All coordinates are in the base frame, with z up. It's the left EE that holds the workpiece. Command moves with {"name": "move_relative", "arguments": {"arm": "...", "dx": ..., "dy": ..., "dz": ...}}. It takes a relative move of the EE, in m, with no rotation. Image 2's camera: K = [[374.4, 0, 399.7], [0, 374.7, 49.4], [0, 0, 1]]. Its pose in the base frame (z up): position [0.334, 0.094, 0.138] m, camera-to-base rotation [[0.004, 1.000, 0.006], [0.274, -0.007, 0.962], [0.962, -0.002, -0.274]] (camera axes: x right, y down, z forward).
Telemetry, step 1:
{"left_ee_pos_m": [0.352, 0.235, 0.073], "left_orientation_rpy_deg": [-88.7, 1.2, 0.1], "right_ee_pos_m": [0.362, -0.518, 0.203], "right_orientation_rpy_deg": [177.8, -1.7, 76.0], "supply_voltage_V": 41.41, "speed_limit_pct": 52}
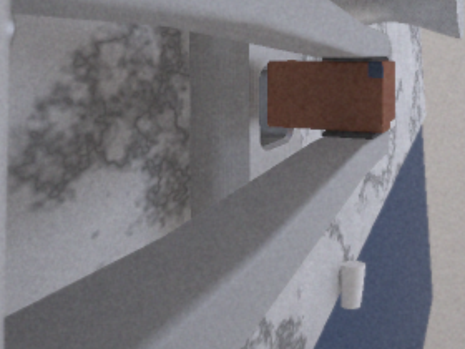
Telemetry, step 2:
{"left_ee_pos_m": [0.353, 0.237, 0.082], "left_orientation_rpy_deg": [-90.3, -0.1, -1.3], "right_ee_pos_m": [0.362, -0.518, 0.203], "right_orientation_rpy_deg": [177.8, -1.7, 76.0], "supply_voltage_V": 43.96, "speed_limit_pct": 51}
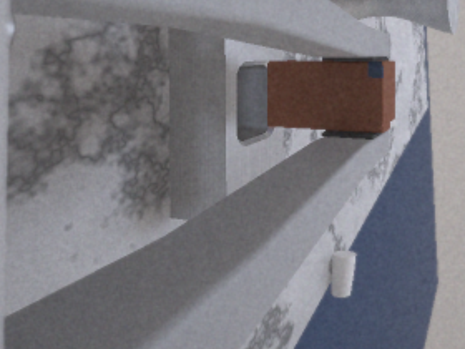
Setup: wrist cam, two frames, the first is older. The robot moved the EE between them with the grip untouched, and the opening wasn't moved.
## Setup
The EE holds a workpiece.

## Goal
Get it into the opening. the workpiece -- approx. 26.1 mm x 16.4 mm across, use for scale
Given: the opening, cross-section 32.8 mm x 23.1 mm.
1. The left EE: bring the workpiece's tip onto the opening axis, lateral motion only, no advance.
{"name": "move_relative", "arguments": {"arm": "left", "dx": 0.006, "dy": 0.011, "dz": 0.000}}
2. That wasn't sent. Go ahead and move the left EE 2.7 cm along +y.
{"name": "move_relative", "arguments": {"arm": "left", "dx": 0.000, "dy": 0.027, "dz": 0.000}}
